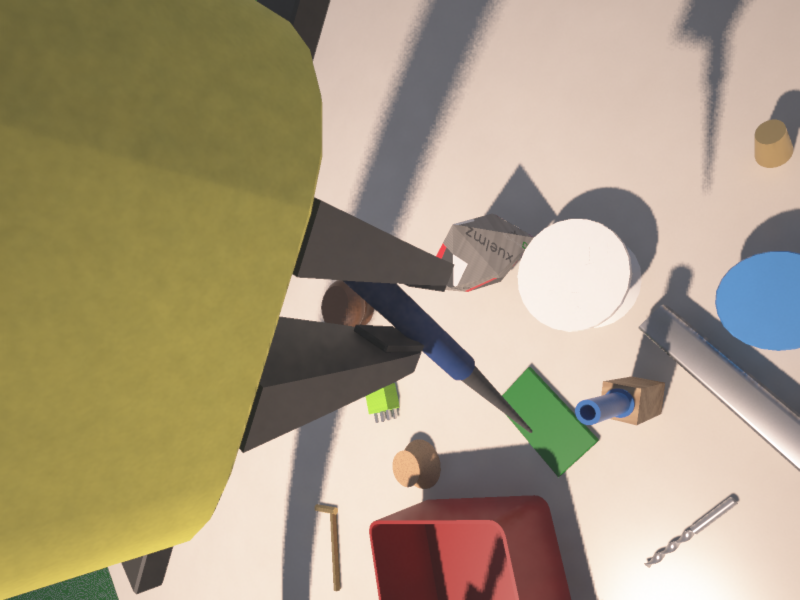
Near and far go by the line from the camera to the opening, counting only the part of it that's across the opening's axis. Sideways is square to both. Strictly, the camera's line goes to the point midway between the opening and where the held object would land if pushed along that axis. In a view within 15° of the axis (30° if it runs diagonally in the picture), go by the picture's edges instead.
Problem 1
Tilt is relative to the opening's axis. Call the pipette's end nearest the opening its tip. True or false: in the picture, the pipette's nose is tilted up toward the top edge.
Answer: False
